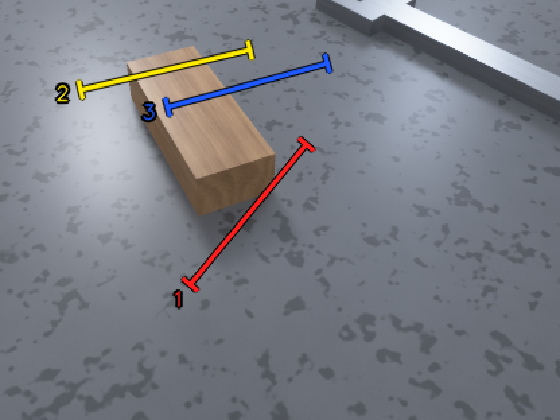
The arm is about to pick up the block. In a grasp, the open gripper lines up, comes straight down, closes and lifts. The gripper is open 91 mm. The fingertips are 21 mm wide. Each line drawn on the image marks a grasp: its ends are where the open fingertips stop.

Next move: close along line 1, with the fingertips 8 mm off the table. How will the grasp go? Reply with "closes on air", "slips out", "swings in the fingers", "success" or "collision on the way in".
slips out
